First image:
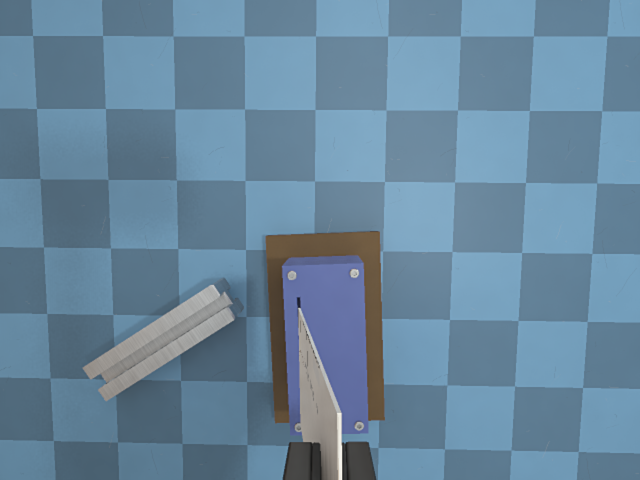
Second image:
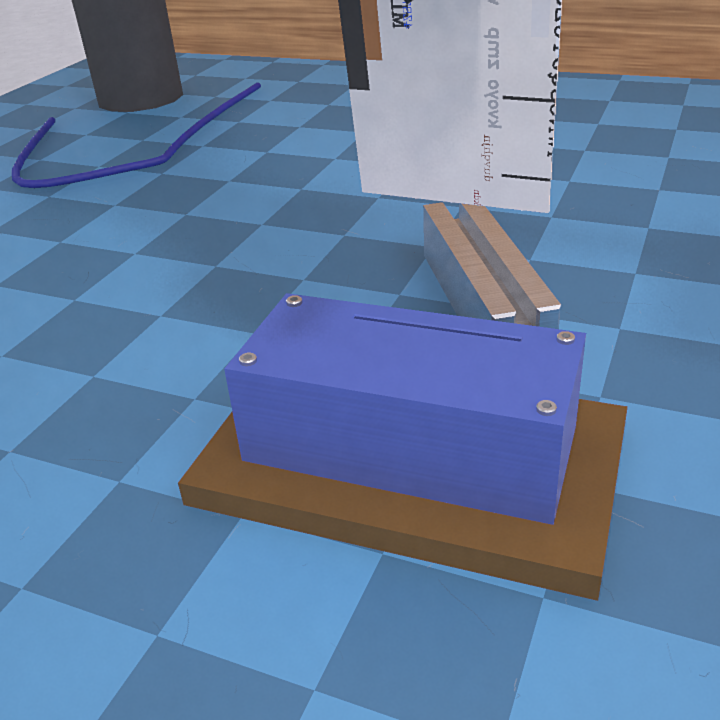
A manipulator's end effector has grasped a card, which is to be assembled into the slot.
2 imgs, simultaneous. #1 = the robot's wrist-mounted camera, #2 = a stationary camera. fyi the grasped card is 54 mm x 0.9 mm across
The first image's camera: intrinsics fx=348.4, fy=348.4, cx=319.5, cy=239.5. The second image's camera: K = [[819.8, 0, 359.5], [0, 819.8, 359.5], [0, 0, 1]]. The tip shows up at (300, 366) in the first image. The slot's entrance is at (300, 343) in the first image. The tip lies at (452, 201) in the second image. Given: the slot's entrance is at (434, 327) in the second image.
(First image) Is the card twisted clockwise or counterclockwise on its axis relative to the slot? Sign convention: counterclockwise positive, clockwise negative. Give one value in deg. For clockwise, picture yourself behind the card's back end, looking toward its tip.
-1
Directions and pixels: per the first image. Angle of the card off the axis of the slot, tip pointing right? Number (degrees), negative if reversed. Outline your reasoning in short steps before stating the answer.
Tip at (300, 366)
50 mm back along its center line: (316, 434)
If it were straight, that would be at (288, 437)
The difference has a component of 26.8 px right
At about 3.24 px/mm, that's 26.8 / 3.24 = 8.3 mm
Its back end leans asin(8.3 / 50) = 10° that way, so its tip points left
=> -10
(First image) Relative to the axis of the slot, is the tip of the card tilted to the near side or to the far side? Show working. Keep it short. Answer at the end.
Tip at (300, 366)
50 mm back along its center line: (316, 434)
If it were straight, that would be at (288, 437)
The difference has a component of 7.4 px to the near side
At about 3.08 px/mm, that's 7.4 / 3.08 = 2.4 mm
Its back end leans asin(2.4 / 50) = 3° that way, so its tip points to the far side
=> Far side
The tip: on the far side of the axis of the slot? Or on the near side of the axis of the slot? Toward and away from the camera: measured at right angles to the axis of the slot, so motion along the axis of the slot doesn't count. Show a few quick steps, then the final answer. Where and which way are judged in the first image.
The first image: tip at (300, 366), slot at (300, 343)
The second image: tip at (452, 201), slot at (434, 327)
Let g be the gap along the axis, d the offset away from the first image's camera, and s the offset to the right in the first image
s ≈ 2.1 mm
In the first image it looks 9.7 mm out along the axis: 0.36 g + 0.93 d - 0.01 s = 9.7
In the second image it looks 35.2 mm out along the axis: 0.84 g + 0.26 d - 0.48 s = 35.2
Solving: g = 45.3 mm, d = -7.1 mm
=> Near side
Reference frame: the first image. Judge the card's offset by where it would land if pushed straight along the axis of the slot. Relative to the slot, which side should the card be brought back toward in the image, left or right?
Left
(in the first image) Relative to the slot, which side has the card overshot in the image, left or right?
Right
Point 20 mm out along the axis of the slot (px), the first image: (297, 358)
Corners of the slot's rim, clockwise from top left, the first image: (296, 298), (299, 298), (303, 388), (300, 388)
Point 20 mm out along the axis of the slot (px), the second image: (434, 272)
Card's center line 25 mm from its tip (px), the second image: (449, 120)
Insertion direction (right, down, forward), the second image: [0.06, 0.82, 0.57]
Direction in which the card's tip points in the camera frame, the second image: [0.11, 0.71, 0.70]
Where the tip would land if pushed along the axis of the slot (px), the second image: (452, 336)
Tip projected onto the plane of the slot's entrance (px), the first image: (306, 332)
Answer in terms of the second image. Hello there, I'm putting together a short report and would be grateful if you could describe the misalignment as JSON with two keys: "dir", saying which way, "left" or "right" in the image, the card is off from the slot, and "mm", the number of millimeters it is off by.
{"dir": "right", "mm": 5.5}
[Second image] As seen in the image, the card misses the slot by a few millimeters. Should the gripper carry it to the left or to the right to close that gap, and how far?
To the left, 5.5 mm
